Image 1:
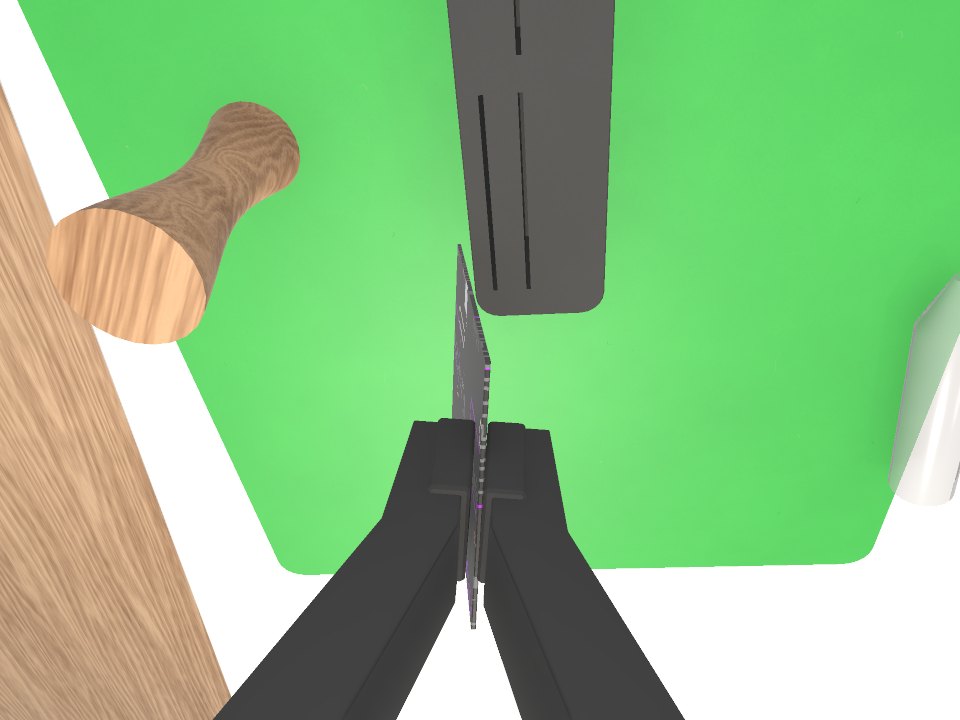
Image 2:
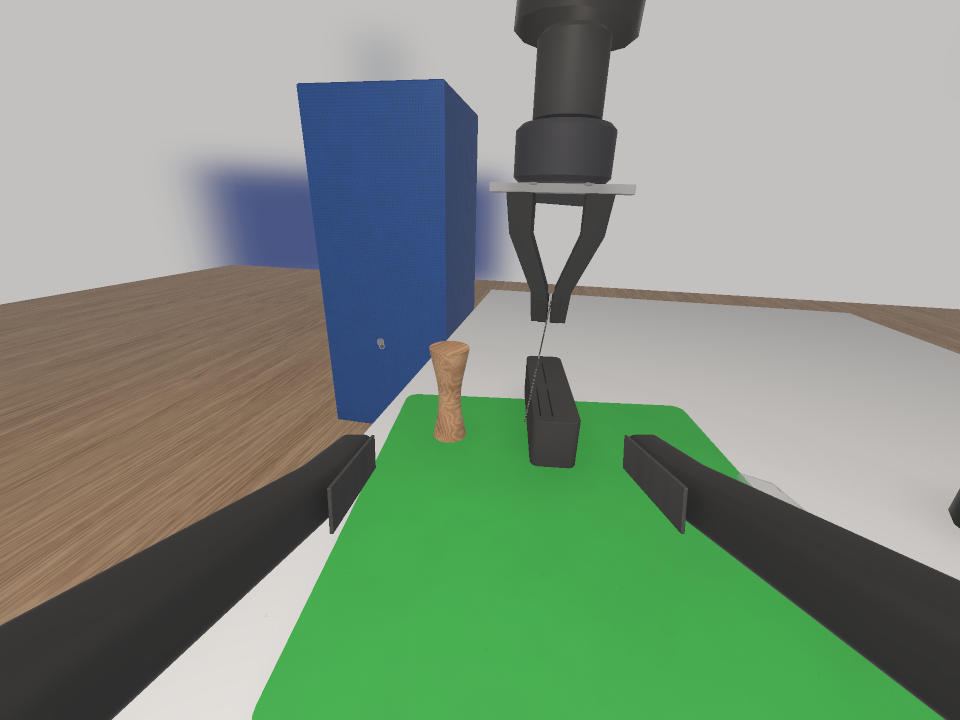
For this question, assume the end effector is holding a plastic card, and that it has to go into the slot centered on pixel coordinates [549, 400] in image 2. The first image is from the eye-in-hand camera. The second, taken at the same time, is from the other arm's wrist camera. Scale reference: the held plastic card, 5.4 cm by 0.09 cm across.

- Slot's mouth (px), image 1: (524, 199)
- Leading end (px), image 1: (456, 335)
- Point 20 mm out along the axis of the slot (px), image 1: (525, 233)
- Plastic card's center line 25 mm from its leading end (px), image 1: (460, 368)
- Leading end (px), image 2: (526, 413)
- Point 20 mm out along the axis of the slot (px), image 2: (551, 379)
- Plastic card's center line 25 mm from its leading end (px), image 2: (533, 382)
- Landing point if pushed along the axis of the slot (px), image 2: (525, 421)
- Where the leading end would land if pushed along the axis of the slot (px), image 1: (457, 322)
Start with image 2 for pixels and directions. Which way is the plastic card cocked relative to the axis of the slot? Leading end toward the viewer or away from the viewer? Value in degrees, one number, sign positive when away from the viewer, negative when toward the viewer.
-15
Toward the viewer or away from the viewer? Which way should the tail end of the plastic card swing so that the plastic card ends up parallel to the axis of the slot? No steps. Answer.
Toward
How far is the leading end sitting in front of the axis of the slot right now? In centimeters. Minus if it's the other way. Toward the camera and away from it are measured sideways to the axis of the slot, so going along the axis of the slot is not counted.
3.98
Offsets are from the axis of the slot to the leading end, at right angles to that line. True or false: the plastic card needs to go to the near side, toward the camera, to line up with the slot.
False
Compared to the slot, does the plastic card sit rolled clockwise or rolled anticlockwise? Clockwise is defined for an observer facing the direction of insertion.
Clockwise
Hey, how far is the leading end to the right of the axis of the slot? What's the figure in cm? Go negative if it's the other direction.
-1.74
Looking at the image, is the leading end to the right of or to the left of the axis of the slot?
Left
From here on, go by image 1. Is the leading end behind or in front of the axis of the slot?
Behind
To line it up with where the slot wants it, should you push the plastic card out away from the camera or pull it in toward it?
Pull in
